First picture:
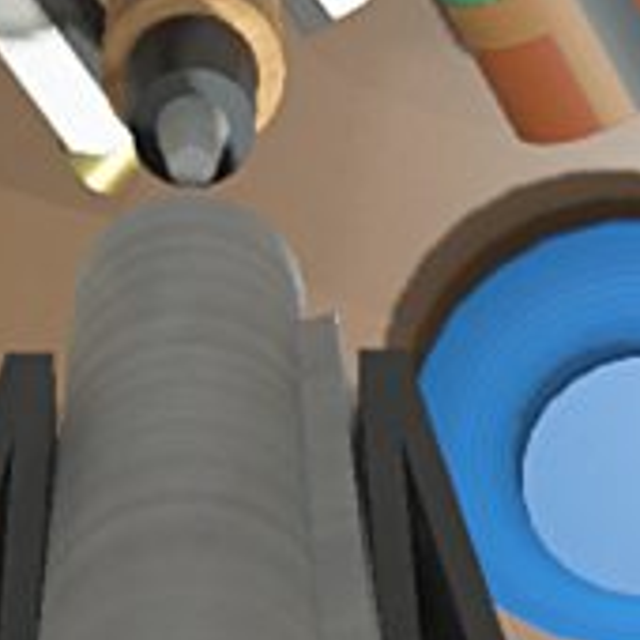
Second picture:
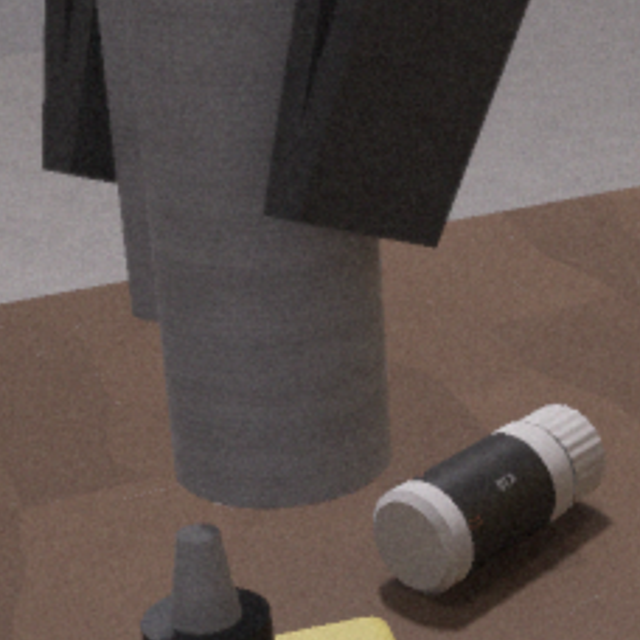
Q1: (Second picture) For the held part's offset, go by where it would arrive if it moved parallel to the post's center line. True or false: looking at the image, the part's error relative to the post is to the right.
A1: True

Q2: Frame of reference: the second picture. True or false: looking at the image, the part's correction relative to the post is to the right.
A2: False

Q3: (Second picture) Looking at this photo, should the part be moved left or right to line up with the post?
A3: It should be moved left.

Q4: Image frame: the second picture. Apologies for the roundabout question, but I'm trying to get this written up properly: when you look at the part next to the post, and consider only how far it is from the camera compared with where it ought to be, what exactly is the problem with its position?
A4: It's too far from the camera
